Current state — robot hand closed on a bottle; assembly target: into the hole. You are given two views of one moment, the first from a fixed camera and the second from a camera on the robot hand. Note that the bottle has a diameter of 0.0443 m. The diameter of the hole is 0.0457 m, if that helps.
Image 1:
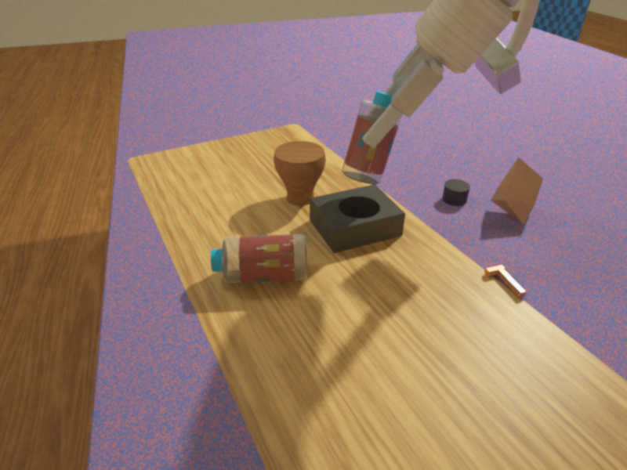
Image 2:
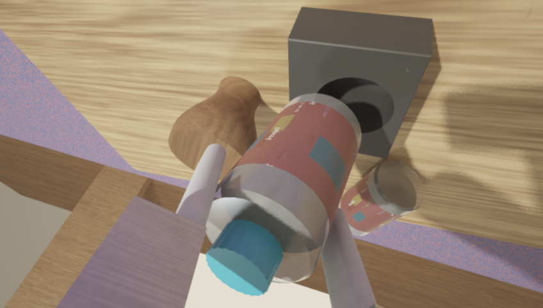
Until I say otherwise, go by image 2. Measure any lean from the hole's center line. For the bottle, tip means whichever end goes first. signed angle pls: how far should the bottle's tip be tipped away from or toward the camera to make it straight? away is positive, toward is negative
-19°
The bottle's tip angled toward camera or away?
away
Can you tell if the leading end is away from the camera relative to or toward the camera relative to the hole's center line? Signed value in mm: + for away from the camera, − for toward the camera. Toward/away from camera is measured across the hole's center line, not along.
-7
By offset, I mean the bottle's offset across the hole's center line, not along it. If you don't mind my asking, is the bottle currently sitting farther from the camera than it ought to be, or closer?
closer
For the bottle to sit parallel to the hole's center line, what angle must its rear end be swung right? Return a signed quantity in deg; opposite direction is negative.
+8
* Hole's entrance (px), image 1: [359, 206]
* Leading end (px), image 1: [360, 177]
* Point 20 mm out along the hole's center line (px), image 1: [360, 191]
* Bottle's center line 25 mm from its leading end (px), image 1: [367, 155]
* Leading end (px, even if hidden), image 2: [319, 131]
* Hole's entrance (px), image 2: [352, 108]
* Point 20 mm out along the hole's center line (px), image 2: [347, 134]
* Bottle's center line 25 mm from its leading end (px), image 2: [304, 157]
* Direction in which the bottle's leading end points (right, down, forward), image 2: [0.41, -0.55, 0.73]
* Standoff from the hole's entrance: 27 mm
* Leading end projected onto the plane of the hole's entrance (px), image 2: [328, 95]
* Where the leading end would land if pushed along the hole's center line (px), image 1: [359, 199]
